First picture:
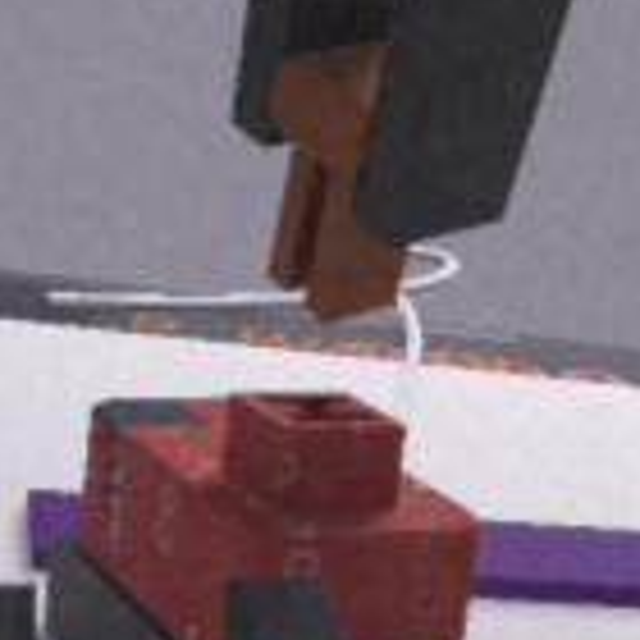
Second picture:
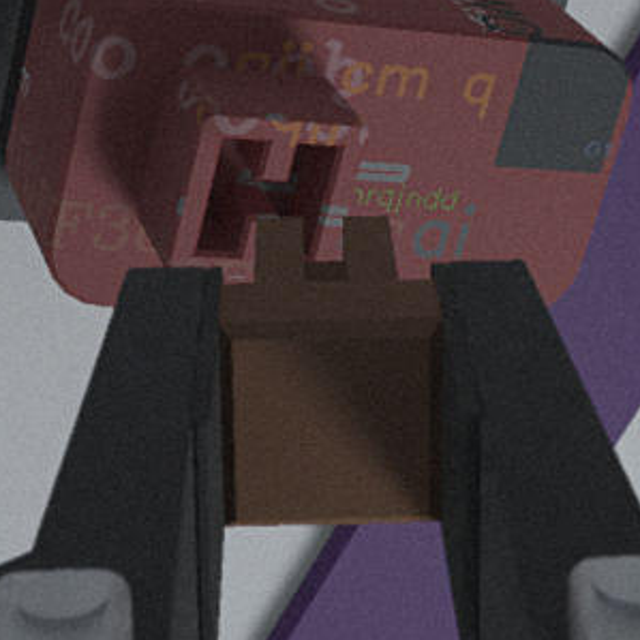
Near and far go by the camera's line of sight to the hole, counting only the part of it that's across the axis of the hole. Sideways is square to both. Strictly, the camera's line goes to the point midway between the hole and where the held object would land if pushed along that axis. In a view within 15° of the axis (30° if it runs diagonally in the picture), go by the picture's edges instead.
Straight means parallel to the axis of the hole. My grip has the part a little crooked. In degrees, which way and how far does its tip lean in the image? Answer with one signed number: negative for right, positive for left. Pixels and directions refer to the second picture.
-11°
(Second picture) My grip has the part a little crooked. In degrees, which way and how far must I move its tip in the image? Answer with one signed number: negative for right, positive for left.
11°
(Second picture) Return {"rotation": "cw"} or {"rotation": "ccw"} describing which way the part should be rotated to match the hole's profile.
{"rotation": "cw"}
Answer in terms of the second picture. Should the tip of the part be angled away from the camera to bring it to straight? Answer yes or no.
no
